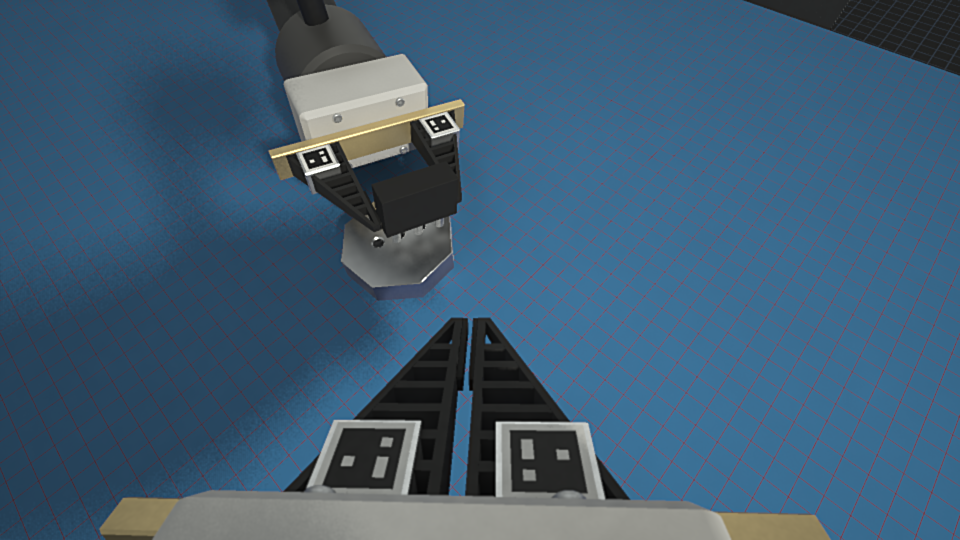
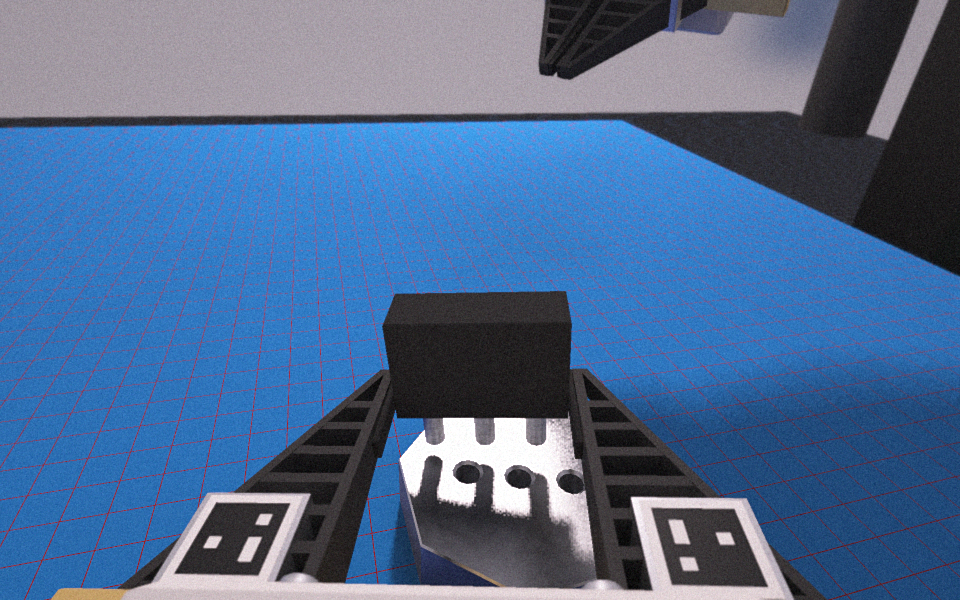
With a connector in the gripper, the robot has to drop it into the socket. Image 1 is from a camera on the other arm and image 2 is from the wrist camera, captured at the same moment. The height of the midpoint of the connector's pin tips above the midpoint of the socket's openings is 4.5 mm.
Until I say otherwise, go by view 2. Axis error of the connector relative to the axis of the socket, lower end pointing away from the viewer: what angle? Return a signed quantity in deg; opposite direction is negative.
0
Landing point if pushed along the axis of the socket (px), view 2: (484, 451)
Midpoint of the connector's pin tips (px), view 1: (418, 231)
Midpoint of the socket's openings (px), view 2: (519, 476)
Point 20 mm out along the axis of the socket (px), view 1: (392, 209)
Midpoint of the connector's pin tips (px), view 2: (485, 438)
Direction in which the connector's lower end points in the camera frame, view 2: [0.05, 0.87, 0.49]
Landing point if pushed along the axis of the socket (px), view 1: (419, 236)

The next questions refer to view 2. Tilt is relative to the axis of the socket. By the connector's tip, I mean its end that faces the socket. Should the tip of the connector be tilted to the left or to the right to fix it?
The tip should be tilted to the left.

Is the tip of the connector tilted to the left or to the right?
The tip is tilted to the right.
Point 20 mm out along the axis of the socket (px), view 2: (527, 411)
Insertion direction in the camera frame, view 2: [-0.05, 0.86, 0.51]

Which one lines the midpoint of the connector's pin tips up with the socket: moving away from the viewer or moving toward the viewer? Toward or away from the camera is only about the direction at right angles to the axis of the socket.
Toward

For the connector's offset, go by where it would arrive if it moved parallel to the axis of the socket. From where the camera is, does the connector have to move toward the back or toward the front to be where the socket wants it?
front
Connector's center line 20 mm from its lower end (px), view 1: (416, 205)

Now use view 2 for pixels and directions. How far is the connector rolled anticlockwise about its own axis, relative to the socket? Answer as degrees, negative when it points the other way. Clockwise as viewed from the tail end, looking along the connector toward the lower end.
+1

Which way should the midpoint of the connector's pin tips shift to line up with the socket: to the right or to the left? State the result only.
Right

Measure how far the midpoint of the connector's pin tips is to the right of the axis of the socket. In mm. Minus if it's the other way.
-8.8
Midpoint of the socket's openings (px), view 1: (399, 233)

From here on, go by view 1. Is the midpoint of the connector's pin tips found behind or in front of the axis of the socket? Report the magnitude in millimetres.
4.8 mm in front

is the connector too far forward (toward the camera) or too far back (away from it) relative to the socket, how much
too far forward, 4.8 mm

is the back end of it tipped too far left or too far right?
right
